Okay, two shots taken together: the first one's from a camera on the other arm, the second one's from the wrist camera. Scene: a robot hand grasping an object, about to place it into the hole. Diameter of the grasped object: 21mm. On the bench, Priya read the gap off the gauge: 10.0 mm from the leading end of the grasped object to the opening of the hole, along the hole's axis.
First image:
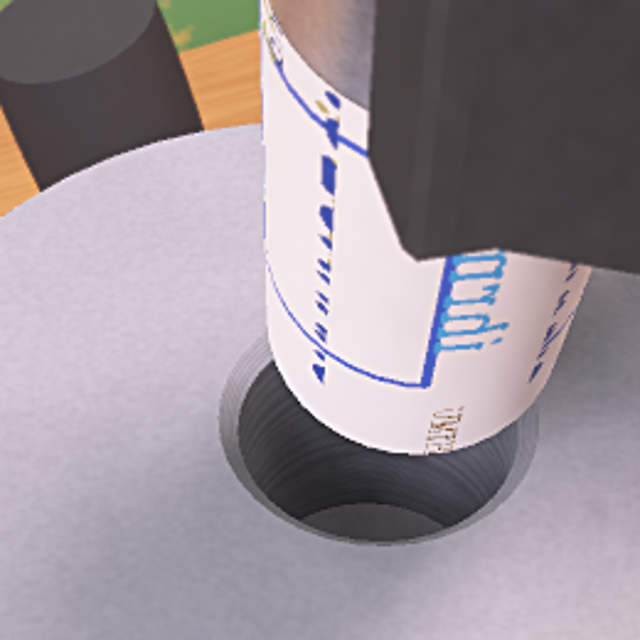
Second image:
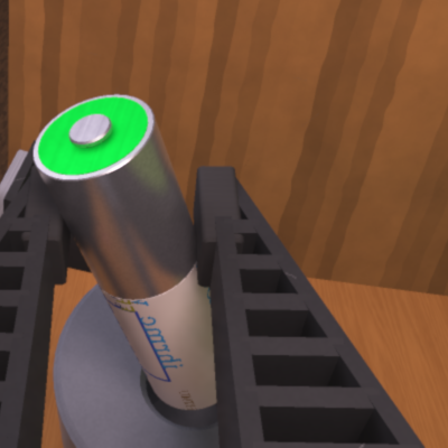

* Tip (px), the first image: (413, 318)
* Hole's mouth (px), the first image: (378, 415)
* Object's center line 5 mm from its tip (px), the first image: (419, 286)
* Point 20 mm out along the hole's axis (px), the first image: (389, 218)
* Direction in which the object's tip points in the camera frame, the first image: [-0.02, 0.28, 0.96]
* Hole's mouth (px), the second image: (191, 380)
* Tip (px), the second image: (194, 367)
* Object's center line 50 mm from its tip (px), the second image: (128, 217)
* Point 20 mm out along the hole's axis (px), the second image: (197, 334)
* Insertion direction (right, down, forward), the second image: [0.02, 0.70, 0.71]
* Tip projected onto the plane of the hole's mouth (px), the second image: (192, 389)
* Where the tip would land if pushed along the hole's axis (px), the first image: (406, 410)
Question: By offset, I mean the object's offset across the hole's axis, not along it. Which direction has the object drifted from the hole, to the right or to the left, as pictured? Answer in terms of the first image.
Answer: It has drifted to the right.
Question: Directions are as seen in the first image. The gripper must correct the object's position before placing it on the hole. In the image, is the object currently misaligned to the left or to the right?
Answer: To the right
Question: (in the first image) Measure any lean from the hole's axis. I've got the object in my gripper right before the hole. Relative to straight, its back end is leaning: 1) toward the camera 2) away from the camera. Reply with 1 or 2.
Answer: 1
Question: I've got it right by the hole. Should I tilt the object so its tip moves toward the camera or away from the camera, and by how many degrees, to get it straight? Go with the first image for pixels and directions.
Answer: Tip toward the camera, 17°
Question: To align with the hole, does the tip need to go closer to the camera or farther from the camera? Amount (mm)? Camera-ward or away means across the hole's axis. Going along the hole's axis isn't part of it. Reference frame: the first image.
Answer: Closer, 0.7 mm
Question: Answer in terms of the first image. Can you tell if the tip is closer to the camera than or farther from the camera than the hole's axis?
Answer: Farther
